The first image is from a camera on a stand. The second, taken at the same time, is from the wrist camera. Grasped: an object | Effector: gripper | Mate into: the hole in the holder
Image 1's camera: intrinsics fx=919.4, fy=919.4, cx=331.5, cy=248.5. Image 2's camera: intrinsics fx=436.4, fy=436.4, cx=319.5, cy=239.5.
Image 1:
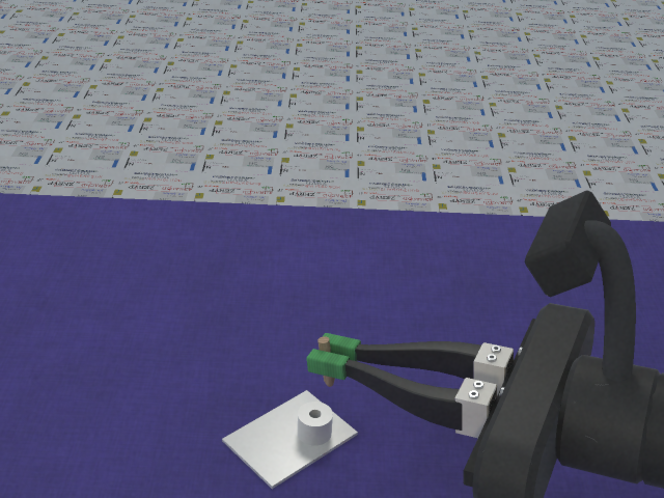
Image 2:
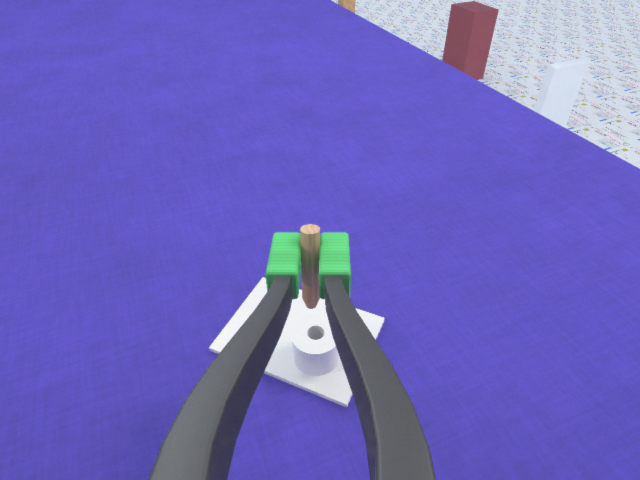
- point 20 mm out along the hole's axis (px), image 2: x=314, y=300

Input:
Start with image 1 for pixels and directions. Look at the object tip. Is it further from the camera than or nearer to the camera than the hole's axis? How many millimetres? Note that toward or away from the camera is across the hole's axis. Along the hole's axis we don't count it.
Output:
4.2 mm nearer
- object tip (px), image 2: x=311, y=305
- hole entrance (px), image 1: x=315, y=413

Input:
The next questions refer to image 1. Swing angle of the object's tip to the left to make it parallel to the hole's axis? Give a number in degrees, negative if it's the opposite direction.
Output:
9.1

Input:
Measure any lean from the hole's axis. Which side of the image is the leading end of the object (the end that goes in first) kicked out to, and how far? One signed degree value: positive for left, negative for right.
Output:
-9.1°
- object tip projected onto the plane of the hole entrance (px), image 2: x=313, y=350
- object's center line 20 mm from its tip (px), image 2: x=310, y=258
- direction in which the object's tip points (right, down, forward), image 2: [0.00, 0.86, 0.52]

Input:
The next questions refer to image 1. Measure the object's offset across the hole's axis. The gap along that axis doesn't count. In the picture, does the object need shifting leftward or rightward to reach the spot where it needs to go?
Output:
It needs shifting leftward.

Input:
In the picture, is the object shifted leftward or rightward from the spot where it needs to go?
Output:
It's shifted rightward.
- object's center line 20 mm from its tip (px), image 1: x=325, y=356
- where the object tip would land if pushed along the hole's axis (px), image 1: x=328, y=419
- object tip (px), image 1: x=330, y=384
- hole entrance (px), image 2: x=315, y=332
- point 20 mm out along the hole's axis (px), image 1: x=316, y=388

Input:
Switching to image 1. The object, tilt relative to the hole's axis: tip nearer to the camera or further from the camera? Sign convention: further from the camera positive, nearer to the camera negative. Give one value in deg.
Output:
-4.8
